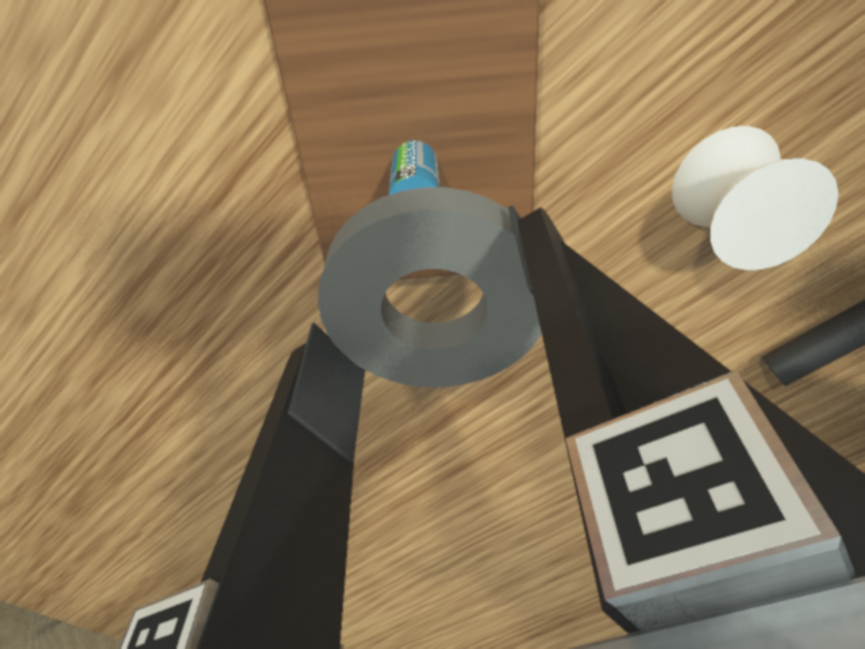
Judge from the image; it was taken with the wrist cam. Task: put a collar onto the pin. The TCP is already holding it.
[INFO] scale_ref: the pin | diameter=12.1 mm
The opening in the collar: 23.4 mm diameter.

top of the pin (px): [414, 202]
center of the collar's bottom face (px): [434, 285]
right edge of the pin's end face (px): [440, 201]
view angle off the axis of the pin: 24°
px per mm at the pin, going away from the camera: 4.1
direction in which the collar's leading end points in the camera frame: [0.01, -0.68, 0.73]
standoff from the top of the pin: 10.5 mm
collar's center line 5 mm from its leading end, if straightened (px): [434, 297]
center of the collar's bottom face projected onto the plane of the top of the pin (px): [433, 263]
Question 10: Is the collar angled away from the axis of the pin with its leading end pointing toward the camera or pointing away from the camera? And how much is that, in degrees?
6° toward
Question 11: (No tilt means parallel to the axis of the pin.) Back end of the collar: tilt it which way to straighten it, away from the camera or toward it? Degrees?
Toward the camera, 6°
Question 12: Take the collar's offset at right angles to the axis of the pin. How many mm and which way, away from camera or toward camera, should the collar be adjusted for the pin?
16.1 mm toward the camera.
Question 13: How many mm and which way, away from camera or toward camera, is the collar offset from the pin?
16.1 mm away from the camera.
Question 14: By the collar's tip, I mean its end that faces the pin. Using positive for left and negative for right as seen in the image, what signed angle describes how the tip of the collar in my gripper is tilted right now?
-2°
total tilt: 7°
